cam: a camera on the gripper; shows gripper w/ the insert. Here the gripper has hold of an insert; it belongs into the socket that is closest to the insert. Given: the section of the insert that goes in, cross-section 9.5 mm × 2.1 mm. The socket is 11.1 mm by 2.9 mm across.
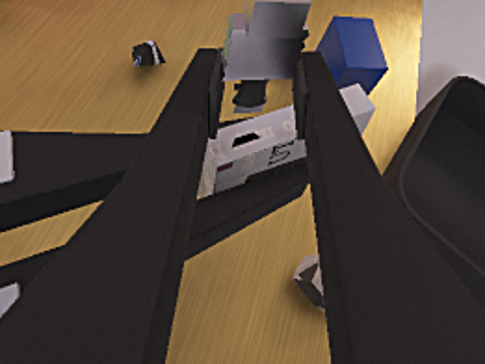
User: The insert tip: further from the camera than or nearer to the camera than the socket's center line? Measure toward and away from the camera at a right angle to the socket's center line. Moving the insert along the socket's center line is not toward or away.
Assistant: further
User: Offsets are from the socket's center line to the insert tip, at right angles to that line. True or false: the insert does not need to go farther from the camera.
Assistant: True
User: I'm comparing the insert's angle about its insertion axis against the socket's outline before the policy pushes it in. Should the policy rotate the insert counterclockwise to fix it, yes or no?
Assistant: Yes.
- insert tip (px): (247, 110)
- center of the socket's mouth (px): (245, 139)
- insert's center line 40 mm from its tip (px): (268, 26)
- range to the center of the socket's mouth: 15.8 cm
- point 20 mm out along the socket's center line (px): (253, 103)
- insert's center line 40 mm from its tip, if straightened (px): (265, 25)
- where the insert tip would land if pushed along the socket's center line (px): (243, 126)
